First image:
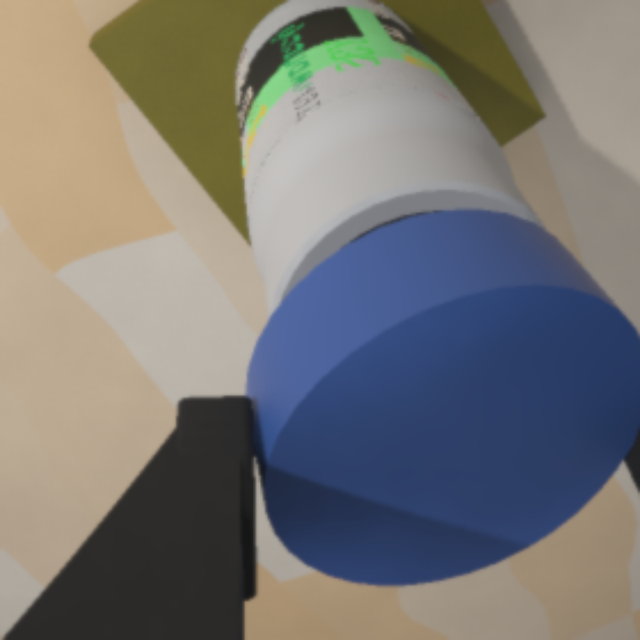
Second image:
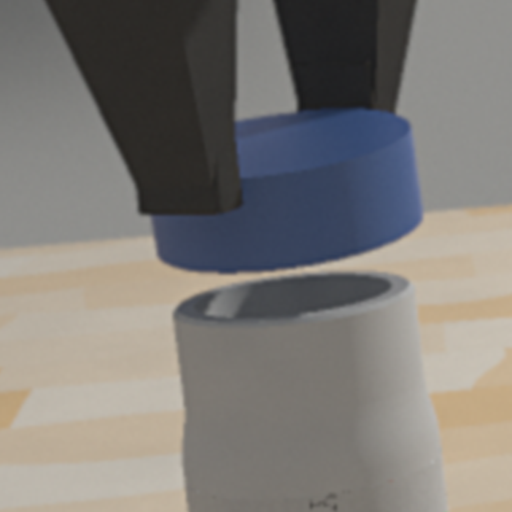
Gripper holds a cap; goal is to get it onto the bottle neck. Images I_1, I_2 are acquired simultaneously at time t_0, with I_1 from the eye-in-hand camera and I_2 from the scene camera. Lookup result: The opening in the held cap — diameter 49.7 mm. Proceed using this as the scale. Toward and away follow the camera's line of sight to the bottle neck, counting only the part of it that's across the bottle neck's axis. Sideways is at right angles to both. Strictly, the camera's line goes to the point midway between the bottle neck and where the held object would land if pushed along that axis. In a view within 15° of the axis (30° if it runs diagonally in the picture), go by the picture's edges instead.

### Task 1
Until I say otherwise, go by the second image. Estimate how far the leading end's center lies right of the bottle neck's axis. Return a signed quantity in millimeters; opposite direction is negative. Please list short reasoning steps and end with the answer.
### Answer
Leading end at (291, 234), bottle neck at (293, 295)
Gap along the axis ≈ 12.0 mm
Pushed straight on, it lands at (298, 293)
Its miss has a component of 4.4 px right
Scale that way ≈ 5.07 px/mm
Offset = 4.4 / 5.07 = 0.9 mm
Answer: 0.9
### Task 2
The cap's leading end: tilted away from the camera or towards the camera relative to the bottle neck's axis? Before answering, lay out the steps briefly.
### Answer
If it were straight, the cap would be seen about 80° from end-on
It's seen about 75° from end-on
Its rear end leans 80 - 75 = 5° towards the camera, so its leading end points away from the camera
Answer: Away
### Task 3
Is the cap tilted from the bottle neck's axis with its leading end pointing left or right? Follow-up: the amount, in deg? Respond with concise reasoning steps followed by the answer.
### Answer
Leading end at (291, 234)
10 mm back along its center line: (283, 186)
If it were straight, that would be at (285, 185)
The difference has a component of 1.9 px left
At about 5.11 px/mm, that's 1.9 / 5.11 = 0.4 mm
Its rear end leans asin(0.4 / 10) = 2° that way, so its leading end points right
Answer: Right, 2 degrees
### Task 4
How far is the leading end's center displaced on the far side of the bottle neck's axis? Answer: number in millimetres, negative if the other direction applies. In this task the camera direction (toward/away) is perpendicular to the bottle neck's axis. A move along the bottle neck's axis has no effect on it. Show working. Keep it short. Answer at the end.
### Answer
The second image: leading end at (291, 234), bottle neck at (293, 295)
The first image: leading end at (426, 370), bottle neck at (421, 320)
Let g be the gap along the axis, d the offset away from the second image's camera, and s the offset to the right in the second image
s ≈ 0.9 mm
In the second image it looks 12.1 mm out along the axis: 0.98 g + 0.19 d = 12.1
In the first image it looks -1.8 mm across the axis (right is positive): -0.98 d - 0.18 s = -1.8
Solving: g = 12.0 mm, d = 1.7 mm
Answer: 1.7
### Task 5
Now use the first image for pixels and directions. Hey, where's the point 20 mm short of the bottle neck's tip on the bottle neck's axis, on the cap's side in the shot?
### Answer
(451, 404)
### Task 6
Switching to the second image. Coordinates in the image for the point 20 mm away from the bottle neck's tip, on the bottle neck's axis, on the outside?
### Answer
(282, 196)
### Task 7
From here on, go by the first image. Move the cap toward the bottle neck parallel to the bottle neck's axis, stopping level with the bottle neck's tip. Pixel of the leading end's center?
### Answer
(410, 321)
